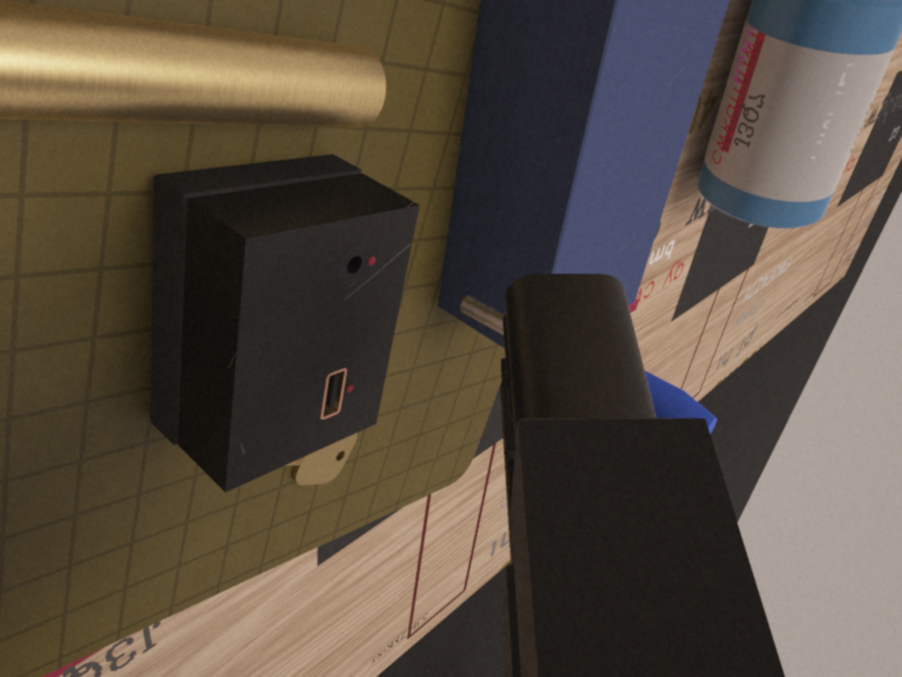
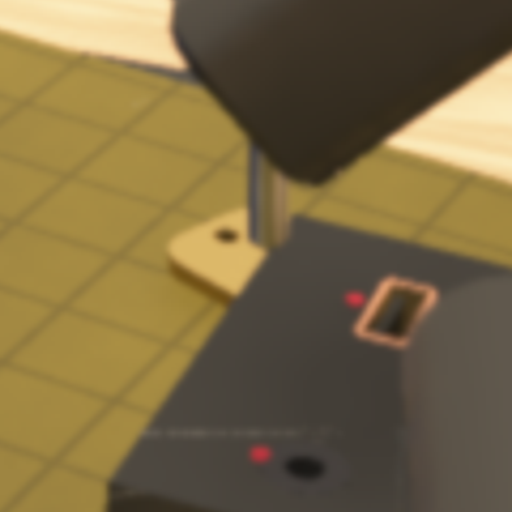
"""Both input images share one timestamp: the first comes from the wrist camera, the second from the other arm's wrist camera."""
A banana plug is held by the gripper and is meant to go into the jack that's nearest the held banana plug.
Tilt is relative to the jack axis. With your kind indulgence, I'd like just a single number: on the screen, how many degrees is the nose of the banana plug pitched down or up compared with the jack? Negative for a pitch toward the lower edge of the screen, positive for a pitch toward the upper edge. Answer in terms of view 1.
-3°
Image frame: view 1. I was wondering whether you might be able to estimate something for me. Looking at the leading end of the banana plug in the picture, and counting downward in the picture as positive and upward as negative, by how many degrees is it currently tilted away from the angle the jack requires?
+3°
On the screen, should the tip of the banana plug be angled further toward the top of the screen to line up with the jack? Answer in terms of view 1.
Yes
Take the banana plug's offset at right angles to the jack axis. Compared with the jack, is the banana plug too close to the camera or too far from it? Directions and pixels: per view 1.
Too far
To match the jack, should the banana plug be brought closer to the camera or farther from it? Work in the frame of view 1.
Closer
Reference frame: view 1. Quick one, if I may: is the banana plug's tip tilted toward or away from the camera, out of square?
Toward
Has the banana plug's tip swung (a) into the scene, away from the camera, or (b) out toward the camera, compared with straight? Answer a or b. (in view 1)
b
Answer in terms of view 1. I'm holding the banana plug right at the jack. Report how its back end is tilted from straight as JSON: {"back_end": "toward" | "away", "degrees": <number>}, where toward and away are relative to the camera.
{"back_end": "away", "degrees": 4}
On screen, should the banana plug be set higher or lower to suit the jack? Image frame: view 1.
lower
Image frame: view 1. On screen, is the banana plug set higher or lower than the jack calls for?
higher
